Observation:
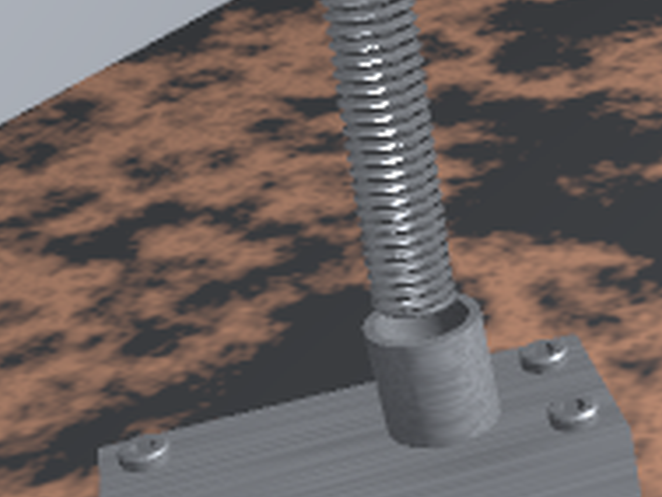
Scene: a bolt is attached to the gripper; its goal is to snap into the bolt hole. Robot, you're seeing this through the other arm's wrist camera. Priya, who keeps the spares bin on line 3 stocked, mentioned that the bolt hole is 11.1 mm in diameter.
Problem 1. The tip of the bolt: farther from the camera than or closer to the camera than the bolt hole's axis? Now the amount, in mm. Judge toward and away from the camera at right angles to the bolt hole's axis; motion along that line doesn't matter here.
0.8 mm farther
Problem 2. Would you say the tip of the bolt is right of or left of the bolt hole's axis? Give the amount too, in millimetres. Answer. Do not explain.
0.4 mm left
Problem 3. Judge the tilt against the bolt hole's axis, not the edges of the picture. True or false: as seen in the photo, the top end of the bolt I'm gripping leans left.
False
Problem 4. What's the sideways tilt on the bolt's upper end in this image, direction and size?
Right, 3°
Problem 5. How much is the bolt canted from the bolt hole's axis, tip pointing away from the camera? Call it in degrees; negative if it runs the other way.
-2
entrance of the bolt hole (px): [421, 318]
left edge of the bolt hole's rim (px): [374, 327]
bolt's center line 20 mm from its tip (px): [389, 139]
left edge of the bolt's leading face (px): [372, 307]
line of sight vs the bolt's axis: 66°
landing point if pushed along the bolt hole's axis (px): [417, 316]
